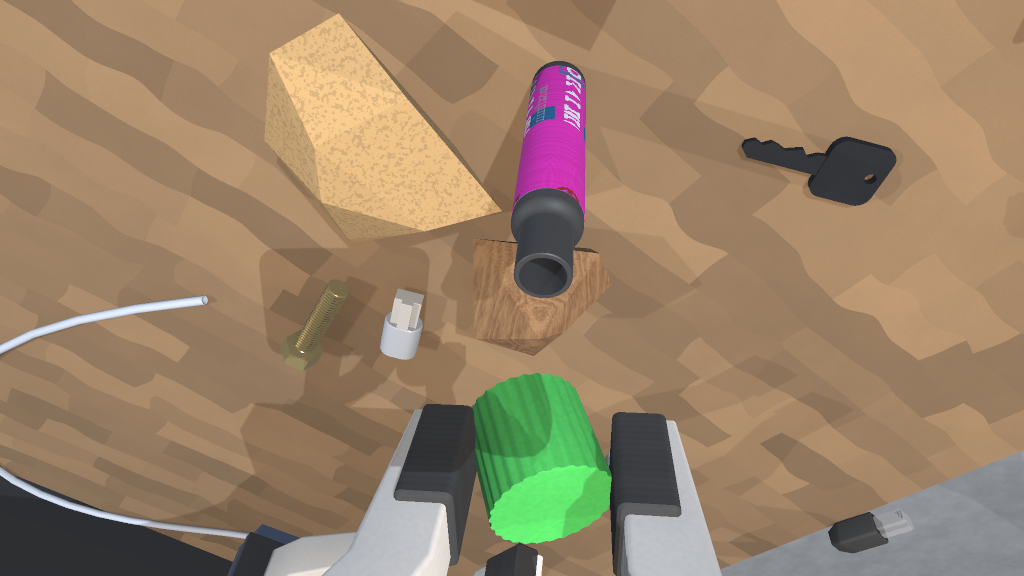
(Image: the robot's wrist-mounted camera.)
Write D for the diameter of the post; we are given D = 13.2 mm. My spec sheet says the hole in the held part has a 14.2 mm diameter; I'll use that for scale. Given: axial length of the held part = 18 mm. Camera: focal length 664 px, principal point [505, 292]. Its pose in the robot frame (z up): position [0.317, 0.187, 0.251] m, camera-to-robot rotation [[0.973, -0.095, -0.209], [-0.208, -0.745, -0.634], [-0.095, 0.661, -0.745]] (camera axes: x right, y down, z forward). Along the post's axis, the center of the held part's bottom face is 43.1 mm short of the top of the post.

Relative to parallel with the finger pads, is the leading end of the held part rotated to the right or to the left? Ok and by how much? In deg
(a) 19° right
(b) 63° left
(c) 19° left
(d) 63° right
c

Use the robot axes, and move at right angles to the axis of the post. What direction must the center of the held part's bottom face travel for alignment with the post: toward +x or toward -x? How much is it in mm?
0.0 mm

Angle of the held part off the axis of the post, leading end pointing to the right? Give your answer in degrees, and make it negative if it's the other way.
-19

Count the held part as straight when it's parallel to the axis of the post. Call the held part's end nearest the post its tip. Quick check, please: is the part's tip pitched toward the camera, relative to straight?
No

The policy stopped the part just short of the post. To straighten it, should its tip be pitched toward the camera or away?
Its tip should be pitched toward the camera.

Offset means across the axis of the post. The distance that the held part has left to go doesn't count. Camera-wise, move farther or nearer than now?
Farther

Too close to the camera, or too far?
Too close.

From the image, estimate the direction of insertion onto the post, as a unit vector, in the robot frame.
[0.00, 0.00, -1.00]

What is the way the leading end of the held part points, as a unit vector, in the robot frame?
[-0.32, 0.04, -0.95]

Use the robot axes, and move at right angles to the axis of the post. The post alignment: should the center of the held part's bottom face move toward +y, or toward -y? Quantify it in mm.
-y, 6.1 mm

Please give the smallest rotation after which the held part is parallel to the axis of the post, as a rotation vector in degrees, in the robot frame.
[-3, -19, 0]

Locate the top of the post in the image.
[543, 276]

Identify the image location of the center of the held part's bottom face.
[523, 414]

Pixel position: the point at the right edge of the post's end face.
[572, 279]

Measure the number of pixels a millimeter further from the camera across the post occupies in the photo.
3.4

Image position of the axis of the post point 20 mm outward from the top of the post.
[537, 341]

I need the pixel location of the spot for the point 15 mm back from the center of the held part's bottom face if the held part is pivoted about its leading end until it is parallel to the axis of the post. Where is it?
[515, 493]

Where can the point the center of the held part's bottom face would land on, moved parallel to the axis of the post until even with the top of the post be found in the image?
[538, 255]
